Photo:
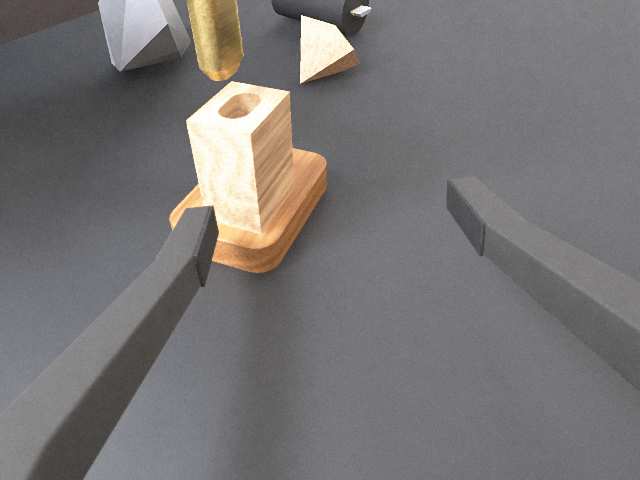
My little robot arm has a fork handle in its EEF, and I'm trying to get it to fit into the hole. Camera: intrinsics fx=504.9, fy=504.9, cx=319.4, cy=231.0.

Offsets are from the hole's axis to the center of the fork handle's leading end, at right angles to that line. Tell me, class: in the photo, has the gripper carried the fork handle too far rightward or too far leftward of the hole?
It has carried it too far leftward.

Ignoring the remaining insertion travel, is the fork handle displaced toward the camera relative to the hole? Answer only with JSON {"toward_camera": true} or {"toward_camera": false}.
{"toward_camera": false}

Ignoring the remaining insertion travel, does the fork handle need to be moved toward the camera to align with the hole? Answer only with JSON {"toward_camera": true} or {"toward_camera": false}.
{"toward_camera": true}

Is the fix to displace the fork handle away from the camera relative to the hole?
No
